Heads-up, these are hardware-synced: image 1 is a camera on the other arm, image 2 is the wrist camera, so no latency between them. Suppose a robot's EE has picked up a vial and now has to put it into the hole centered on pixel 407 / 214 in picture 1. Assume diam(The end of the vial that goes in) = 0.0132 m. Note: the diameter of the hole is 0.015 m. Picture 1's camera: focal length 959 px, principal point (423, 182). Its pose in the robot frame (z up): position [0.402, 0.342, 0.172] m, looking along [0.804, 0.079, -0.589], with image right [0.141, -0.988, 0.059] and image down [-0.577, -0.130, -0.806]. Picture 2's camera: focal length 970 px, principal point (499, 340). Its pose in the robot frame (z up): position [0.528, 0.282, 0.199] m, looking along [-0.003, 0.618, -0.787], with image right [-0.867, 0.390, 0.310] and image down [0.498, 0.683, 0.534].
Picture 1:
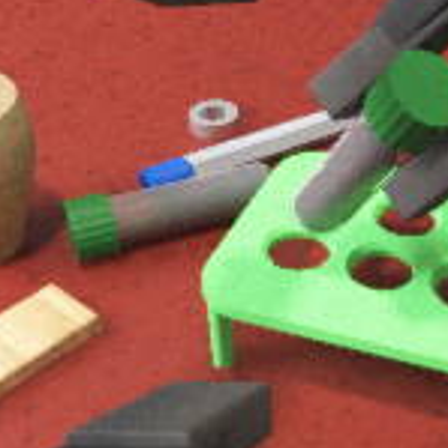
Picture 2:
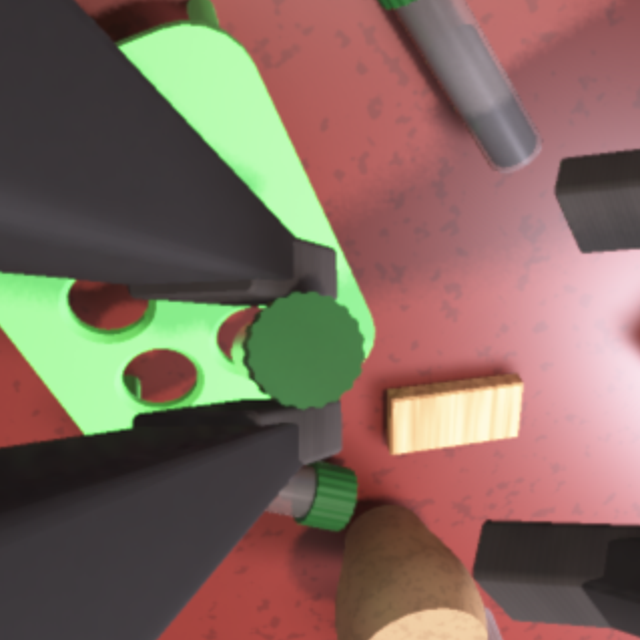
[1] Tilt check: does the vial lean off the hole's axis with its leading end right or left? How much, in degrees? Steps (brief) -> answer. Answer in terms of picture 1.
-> Leading end at (315, 214)
50 mm back along its center line: (418, 101)
If it were straight, that would be at (313, 12)
The difference has a component of 107.7 px right
At about 5.31 px/mm, that's 107.7 / 5.31 = 20.3 mm
Its tail end leans asin(20.3 / 50) = 24° that way, so its leading end points left
Final answer: 24° left

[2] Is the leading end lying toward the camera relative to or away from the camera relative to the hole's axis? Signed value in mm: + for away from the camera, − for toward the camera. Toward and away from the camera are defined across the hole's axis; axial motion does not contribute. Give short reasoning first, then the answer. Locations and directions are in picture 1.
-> Picture 1: leading end at (315, 214), hole at (407, 214)
Picture 2: leading end at (266, 351), hole at (108, 305)
Let g be the gap along the axis, d the offset away from picture 1's camera, and s the offset to the right in picture 1
s ≈ -21.8 mm
In picture 1 it looks -1.3 mm out along the axis: 0.79 g + 0.62 d + 0.04 s = -1.3
In picture 2 it looks 28.6 mm across the axis (right is positive): -0.68 d - 0.73 s = 28.6
Solving: g = 14.1 mm, d = -18.7 mm
Final answer: -18.7

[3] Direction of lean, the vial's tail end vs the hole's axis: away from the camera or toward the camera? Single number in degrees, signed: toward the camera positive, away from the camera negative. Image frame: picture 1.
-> 24

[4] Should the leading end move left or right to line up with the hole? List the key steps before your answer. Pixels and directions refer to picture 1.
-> Leading end at (315, 214), hole at (407, 214)
Gap along the axis ≈ 13.9 mm
Pushed straight in, it lands at (315, 260)
Its miss has a component of 90.6 px left
Scale that way ≈ 4.16 px/mm
Offset = 90.6 / 4.16 = 21.8 mm
Final answer: right
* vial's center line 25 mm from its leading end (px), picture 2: (282, 351)
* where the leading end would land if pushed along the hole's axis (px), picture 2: (258, 314)

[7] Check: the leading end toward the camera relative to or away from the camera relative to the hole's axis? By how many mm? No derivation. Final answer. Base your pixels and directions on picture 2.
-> 5.2 mm away

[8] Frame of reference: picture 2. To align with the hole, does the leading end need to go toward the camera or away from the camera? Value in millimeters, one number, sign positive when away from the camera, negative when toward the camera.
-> -5.2
